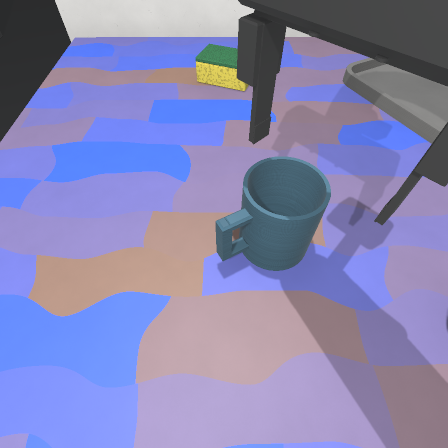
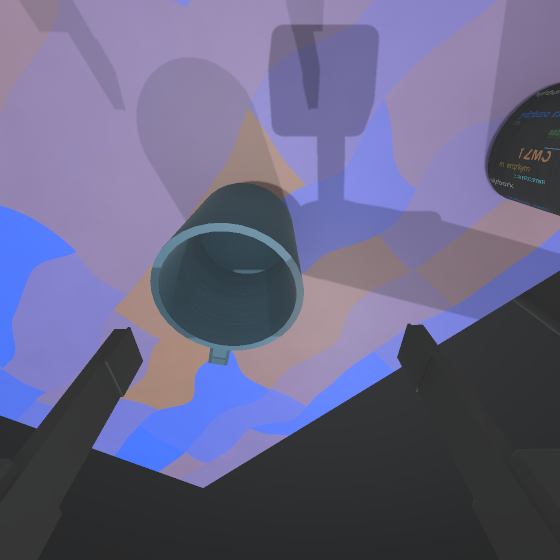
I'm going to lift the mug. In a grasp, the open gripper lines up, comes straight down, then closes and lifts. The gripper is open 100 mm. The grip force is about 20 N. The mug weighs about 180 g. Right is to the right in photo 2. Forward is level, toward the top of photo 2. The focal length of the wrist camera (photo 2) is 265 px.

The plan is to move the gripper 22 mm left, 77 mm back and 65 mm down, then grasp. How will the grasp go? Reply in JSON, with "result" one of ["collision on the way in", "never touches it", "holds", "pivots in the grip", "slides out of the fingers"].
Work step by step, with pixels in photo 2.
Open fingertips: (175, 358) and (311, 356)
Their height above the table: 46 mm
Way in: clear.
Between the pads: nothing. They close 8 mm to the side of it.
Answer: {"result": "never touches it"}
